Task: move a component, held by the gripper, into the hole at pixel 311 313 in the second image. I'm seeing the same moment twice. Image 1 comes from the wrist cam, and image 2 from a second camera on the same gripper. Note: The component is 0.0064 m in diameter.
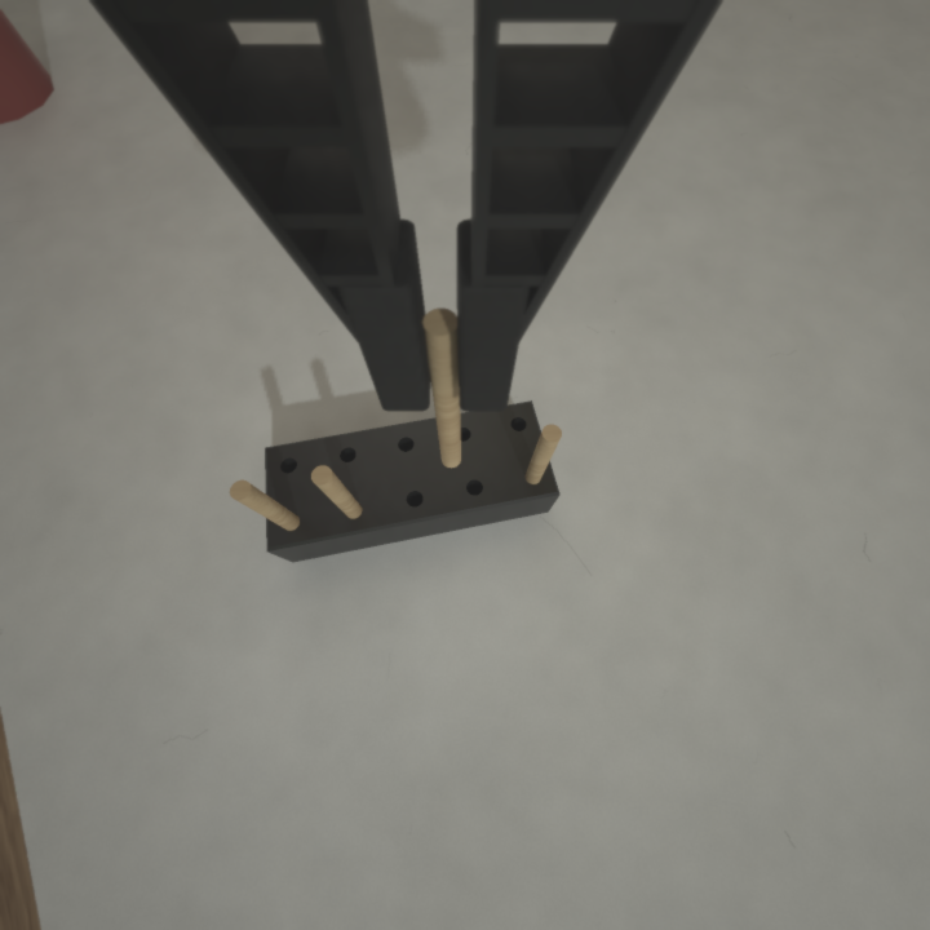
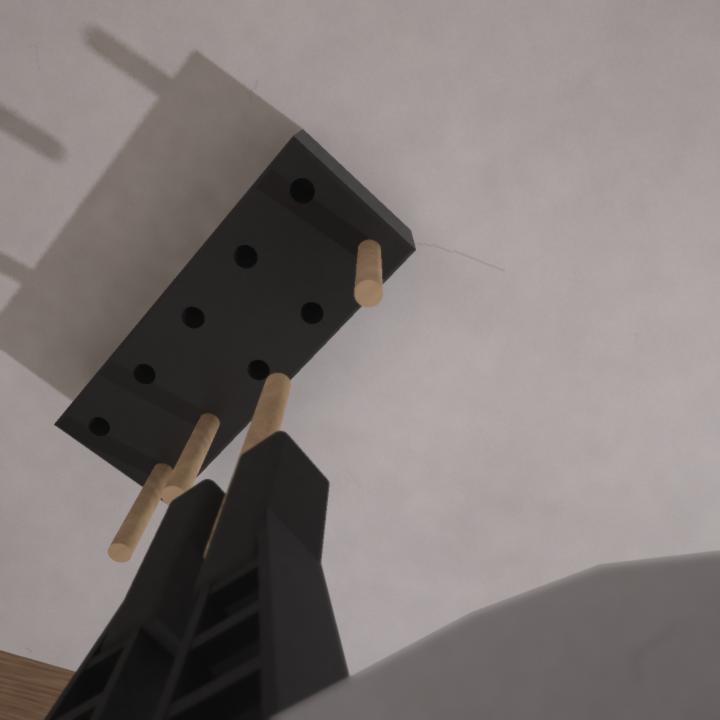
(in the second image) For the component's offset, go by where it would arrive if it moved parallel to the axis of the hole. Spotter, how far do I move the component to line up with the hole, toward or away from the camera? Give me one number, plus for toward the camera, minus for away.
+8.0 mm

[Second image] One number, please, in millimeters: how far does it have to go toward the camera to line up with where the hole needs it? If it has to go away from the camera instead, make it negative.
+8.0 mm

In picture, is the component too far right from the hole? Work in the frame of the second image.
No

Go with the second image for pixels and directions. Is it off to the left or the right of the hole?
left

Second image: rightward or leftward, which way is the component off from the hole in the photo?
leftward
